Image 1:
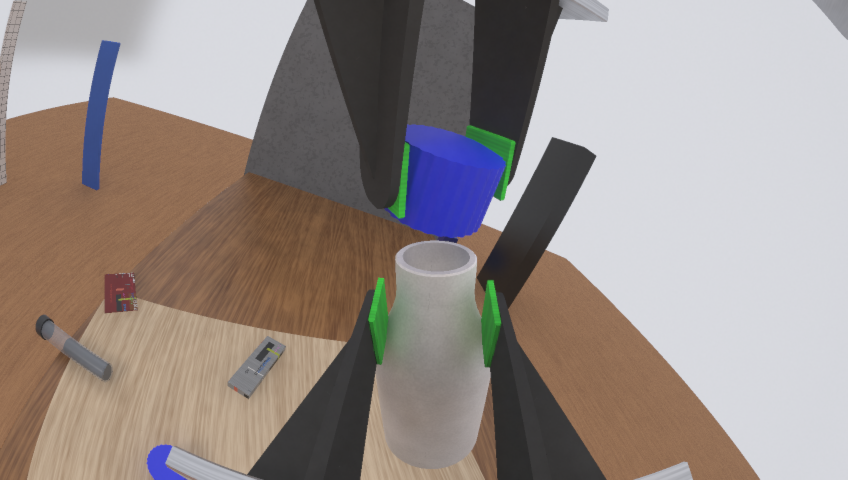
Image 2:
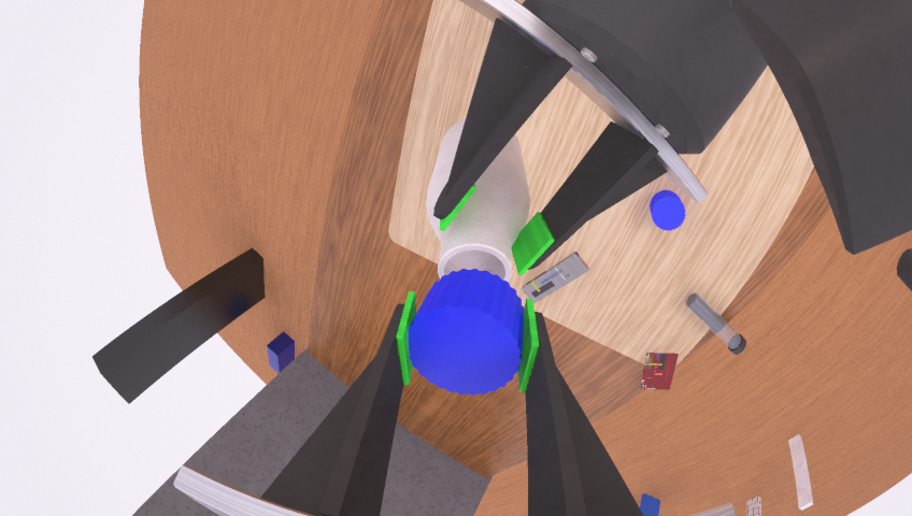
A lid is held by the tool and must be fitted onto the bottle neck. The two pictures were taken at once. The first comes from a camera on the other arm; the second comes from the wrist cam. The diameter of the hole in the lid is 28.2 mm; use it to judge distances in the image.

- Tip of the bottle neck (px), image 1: [436, 255]
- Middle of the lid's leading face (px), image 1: [430, 206]
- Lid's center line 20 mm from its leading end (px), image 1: [450, 146]
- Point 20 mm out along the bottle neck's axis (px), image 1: [437, 194]
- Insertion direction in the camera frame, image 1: [0.00, 0.92, 0.38]
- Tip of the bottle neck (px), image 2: [474, 273]
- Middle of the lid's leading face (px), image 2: [474, 313]
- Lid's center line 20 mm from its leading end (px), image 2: [462, 353]
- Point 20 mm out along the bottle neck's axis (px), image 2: [471, 319]
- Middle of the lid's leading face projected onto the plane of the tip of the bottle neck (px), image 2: [476, 278]
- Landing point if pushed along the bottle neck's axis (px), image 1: [430, 253]

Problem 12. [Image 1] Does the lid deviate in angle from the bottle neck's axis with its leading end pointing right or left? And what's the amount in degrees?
Left, 16°

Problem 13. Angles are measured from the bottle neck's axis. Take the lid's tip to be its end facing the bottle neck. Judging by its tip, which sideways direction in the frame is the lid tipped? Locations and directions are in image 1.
Left

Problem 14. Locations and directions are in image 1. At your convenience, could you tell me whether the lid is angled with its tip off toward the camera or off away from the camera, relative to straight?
Away

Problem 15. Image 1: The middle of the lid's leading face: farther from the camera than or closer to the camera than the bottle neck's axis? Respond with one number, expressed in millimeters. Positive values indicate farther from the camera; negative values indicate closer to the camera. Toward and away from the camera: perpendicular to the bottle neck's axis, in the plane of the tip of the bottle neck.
2

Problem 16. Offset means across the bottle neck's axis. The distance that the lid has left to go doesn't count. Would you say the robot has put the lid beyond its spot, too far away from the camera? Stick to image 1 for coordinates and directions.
Yes

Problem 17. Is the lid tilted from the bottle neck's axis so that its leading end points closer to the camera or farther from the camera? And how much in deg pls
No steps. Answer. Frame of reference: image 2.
Farther, 17°
